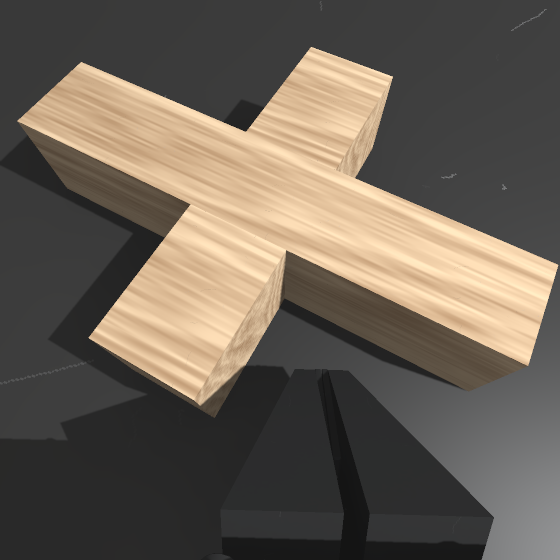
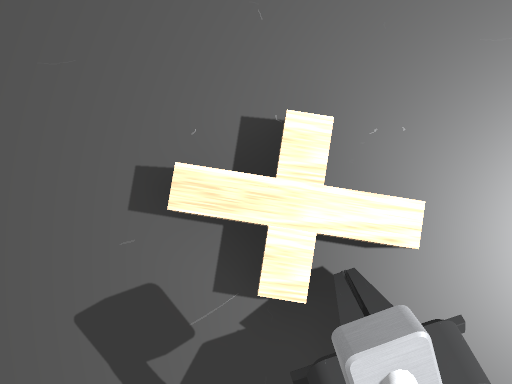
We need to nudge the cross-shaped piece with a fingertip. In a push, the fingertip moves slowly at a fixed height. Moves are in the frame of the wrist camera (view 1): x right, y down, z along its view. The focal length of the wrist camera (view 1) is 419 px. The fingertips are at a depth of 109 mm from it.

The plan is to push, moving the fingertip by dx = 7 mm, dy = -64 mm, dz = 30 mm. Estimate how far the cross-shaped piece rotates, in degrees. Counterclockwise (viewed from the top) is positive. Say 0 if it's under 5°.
28

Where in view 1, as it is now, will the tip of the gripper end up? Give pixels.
(331, 178)

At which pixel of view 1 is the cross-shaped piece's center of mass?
(266, 219)

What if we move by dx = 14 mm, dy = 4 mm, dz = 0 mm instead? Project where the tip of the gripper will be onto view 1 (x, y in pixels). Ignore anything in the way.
(374, 414)
